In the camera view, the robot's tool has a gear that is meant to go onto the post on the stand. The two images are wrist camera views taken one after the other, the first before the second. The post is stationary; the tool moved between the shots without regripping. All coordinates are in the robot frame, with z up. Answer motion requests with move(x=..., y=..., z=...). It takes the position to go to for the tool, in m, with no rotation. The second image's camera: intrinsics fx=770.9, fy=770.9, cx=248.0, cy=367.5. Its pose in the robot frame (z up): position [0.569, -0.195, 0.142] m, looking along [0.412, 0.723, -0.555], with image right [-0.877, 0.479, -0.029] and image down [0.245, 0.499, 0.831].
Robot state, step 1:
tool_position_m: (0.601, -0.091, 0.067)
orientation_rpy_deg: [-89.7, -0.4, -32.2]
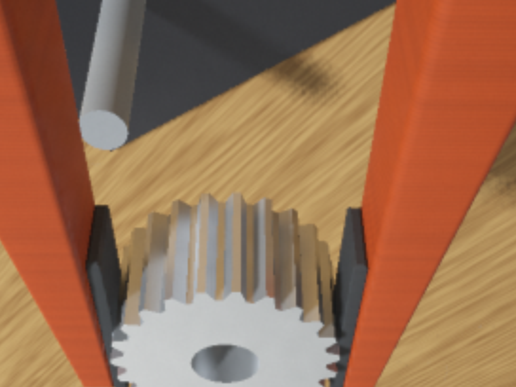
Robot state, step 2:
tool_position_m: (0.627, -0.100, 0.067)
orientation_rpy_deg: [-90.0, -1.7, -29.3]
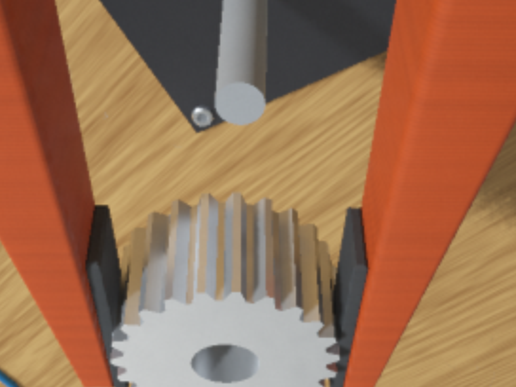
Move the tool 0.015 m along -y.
move(x=0.627, y=-0.115, z=0.067)
